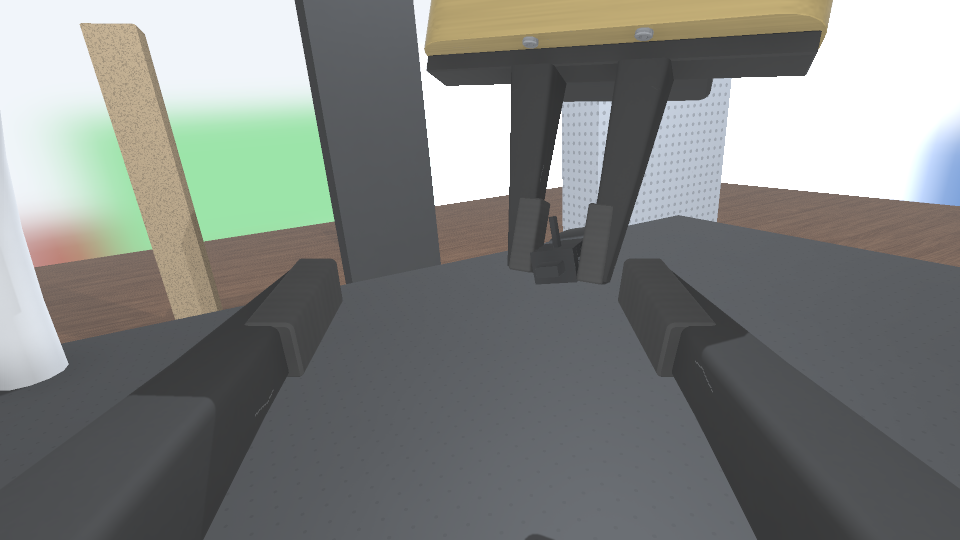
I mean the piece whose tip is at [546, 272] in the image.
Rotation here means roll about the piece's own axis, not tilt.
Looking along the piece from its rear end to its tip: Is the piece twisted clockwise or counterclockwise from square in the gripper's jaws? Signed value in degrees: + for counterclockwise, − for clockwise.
-13
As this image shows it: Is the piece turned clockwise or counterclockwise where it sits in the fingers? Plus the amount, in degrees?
Counterclockwise, 13°
